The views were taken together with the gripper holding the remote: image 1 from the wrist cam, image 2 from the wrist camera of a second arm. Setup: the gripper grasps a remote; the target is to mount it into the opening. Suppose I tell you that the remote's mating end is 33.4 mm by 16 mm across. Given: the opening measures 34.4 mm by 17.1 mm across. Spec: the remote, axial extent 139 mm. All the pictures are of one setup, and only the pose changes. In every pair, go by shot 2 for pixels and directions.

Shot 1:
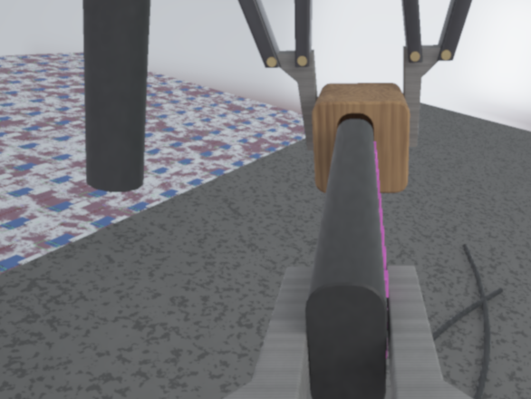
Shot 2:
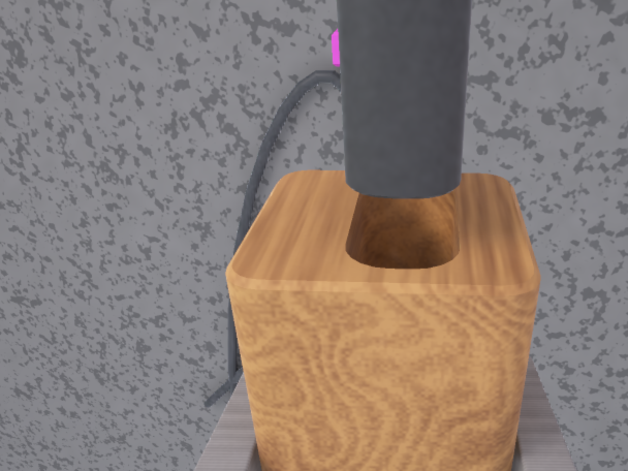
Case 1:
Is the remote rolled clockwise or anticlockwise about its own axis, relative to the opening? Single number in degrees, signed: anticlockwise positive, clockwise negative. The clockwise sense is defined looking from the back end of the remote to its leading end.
0.0
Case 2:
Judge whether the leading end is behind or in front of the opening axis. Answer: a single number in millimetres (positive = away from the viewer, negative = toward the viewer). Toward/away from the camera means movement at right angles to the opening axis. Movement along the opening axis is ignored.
0.0

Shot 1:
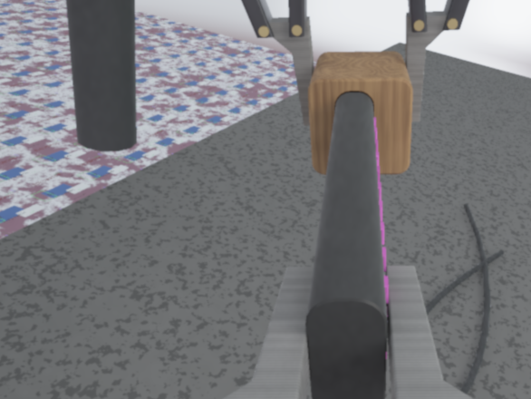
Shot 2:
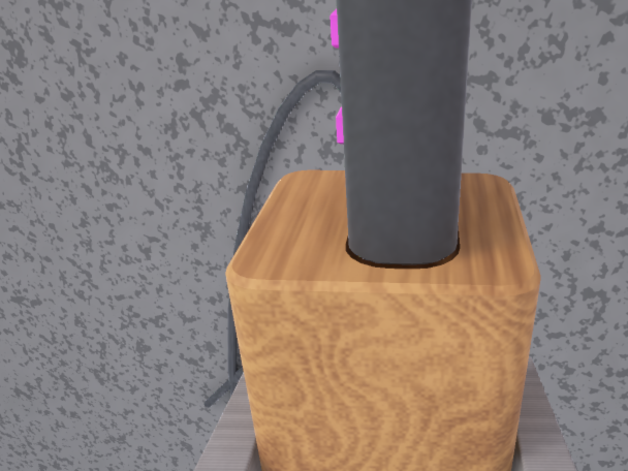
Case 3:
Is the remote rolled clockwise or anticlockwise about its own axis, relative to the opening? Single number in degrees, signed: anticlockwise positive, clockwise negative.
0.0
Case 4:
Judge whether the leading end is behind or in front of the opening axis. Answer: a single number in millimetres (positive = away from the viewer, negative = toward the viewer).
0.0

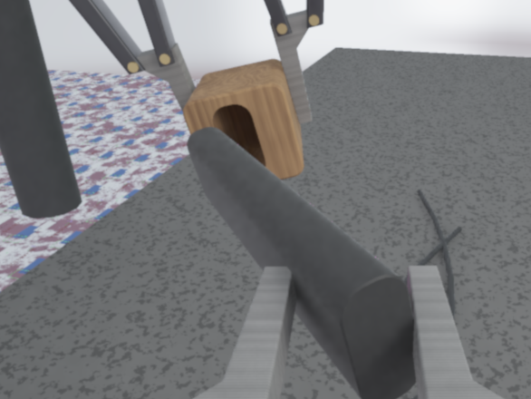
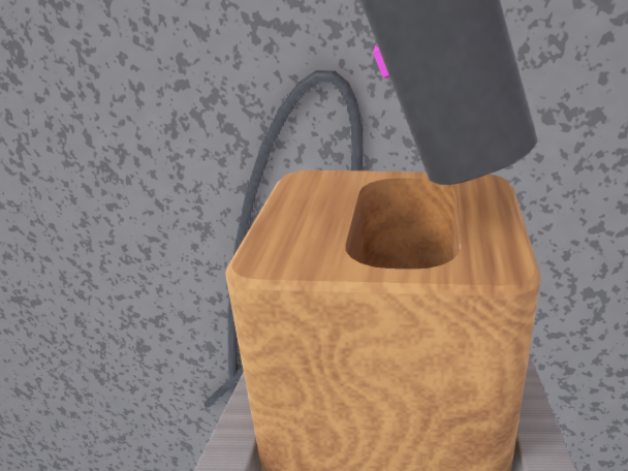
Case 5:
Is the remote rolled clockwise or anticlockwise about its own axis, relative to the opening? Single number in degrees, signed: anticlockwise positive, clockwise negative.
0.4
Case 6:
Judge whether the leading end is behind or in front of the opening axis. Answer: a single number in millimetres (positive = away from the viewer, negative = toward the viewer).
3.5

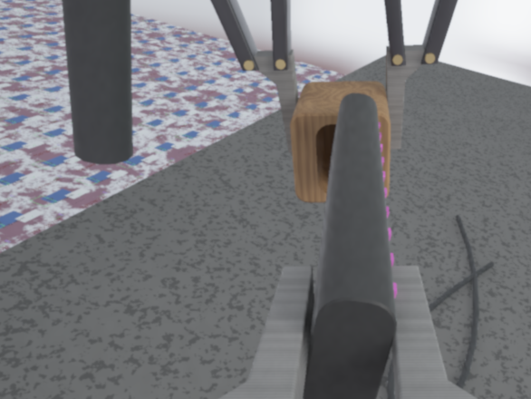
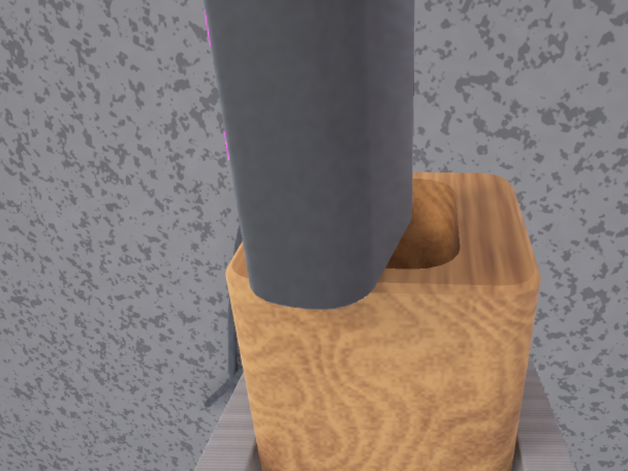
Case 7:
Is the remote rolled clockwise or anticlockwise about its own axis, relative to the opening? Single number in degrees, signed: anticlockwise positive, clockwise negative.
-11.1
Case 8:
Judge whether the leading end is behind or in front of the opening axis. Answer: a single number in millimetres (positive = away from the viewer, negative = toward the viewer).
-14.0
